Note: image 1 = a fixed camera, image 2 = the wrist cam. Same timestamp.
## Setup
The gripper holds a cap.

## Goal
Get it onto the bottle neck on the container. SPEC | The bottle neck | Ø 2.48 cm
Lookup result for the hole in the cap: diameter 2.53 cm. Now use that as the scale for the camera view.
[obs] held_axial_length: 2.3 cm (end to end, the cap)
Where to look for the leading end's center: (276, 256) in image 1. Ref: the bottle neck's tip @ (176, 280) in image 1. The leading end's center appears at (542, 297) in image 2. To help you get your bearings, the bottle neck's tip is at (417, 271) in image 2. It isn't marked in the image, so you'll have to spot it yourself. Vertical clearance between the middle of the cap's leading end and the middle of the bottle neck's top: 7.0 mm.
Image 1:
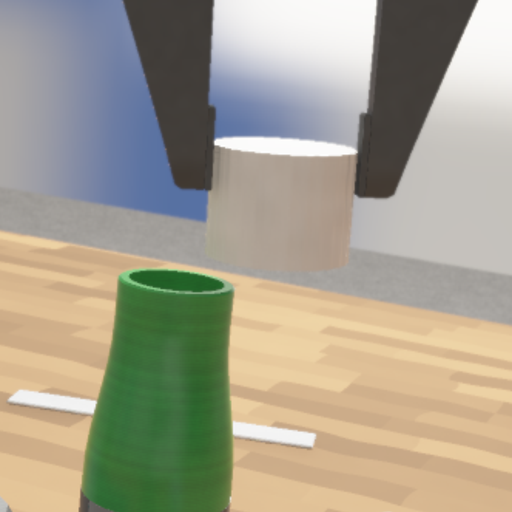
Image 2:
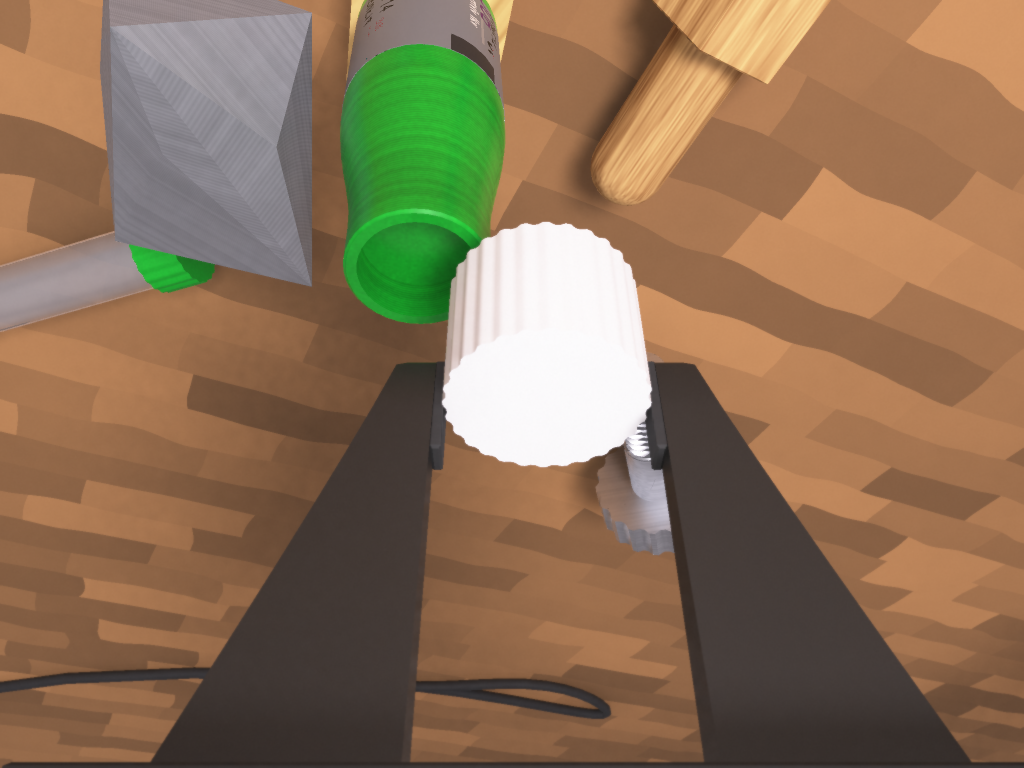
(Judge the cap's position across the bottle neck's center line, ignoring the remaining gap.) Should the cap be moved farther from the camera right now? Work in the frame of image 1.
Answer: No
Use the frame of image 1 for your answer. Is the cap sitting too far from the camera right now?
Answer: Yes
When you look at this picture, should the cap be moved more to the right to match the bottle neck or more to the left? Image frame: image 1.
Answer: left
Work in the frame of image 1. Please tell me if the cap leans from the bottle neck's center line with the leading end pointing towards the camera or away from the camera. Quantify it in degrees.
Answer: 0°
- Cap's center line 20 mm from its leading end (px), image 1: (283, 161)
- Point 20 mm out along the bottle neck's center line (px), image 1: (186, 185)
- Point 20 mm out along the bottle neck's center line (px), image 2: (414, 357)
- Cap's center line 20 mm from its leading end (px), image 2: (546, 388)
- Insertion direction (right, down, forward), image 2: [-0.05, -0.74, 0.67]
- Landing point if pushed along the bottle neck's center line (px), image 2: (539, 269)
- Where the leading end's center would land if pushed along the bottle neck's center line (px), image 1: (272, 289)
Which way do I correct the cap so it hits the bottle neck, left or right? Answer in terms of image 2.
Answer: left
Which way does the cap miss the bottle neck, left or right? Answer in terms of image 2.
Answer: right
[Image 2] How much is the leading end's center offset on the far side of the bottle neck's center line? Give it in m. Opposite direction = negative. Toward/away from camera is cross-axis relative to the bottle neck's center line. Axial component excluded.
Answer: 0.000
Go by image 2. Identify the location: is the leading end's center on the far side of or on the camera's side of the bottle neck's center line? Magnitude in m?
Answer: 0.000 m
